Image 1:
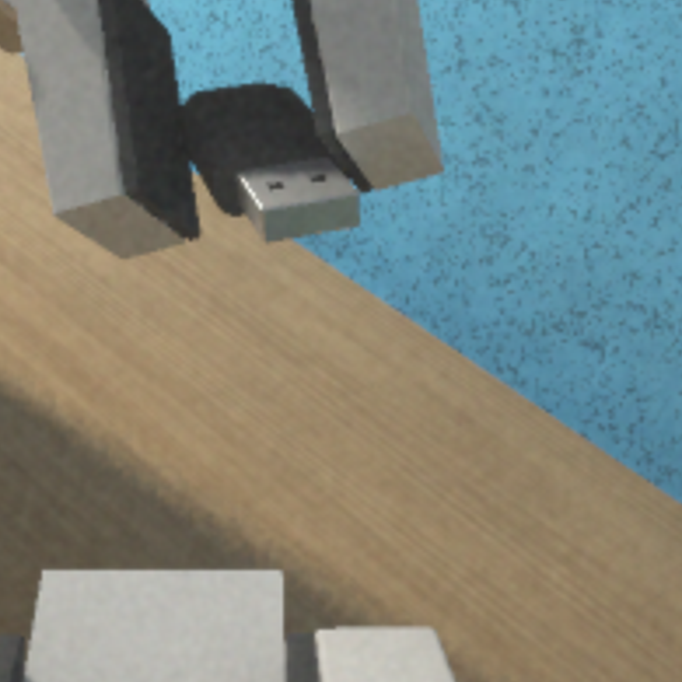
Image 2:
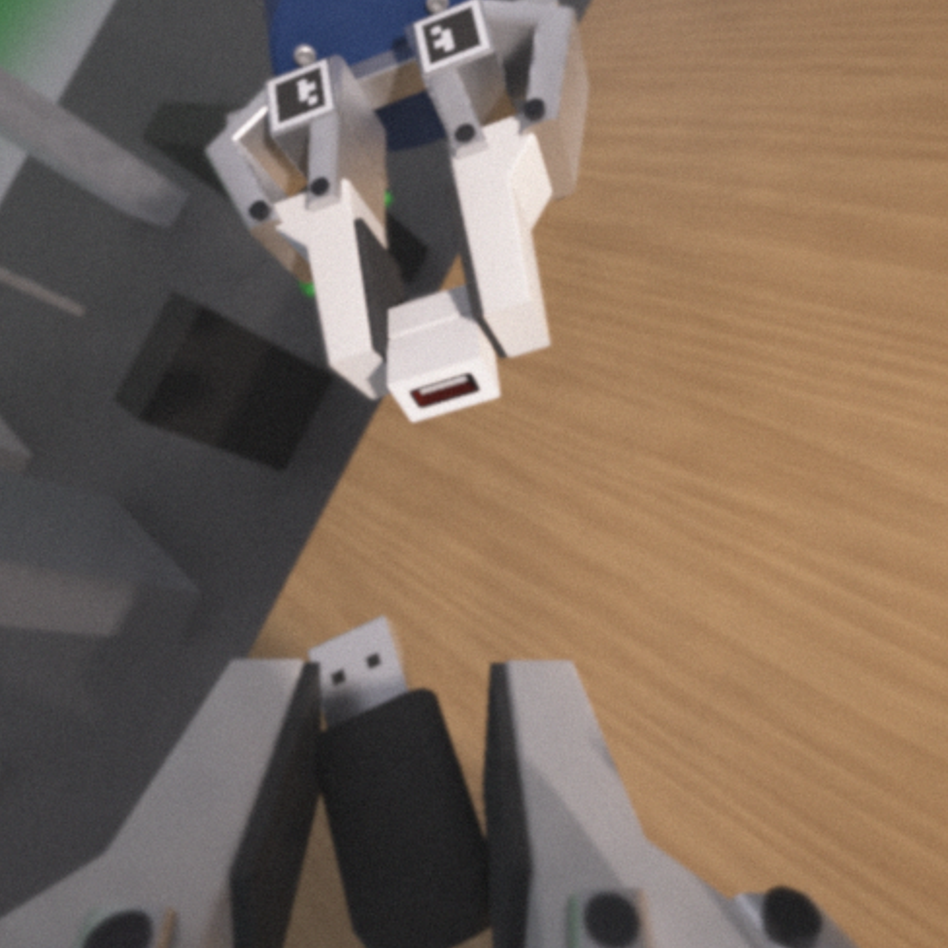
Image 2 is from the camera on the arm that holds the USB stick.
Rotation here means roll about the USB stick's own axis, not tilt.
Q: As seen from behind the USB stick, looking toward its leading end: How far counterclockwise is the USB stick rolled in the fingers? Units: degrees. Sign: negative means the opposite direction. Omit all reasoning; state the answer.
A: +17
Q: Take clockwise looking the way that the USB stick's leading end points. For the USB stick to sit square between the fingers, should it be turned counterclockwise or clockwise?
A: Clockwise
